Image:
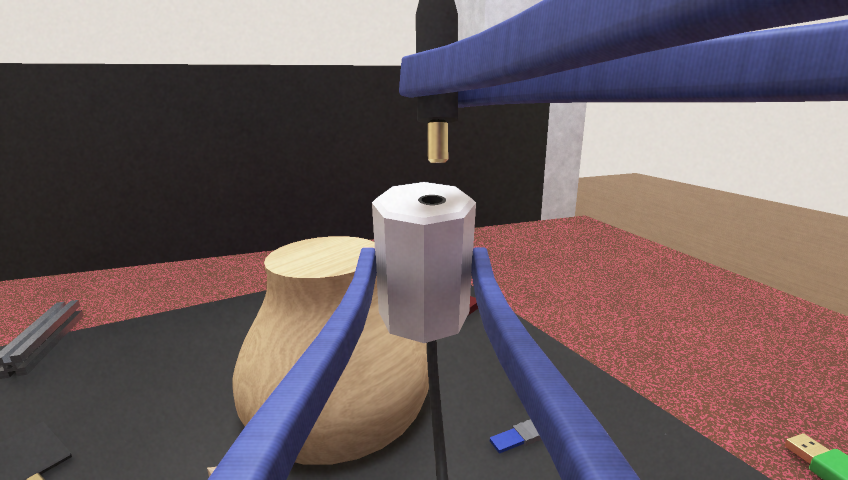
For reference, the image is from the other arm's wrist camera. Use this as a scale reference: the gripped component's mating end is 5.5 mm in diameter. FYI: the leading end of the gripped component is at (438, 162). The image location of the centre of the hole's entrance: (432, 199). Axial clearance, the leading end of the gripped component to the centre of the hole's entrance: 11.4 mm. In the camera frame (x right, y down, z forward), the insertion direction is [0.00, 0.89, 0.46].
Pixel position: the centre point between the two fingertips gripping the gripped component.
(426, 84)

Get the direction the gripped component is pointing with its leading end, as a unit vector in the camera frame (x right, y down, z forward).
[0.01, 0.99, 0.13]

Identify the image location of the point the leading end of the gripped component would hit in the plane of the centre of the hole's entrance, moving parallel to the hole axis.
(437, 202)

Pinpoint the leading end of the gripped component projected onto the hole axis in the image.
(432, 160)

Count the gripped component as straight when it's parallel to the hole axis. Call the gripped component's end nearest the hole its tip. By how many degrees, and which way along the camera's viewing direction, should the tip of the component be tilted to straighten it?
20° away from the camera

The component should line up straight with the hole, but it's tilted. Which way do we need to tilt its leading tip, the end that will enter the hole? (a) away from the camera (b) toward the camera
a

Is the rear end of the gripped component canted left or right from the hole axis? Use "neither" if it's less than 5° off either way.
neither
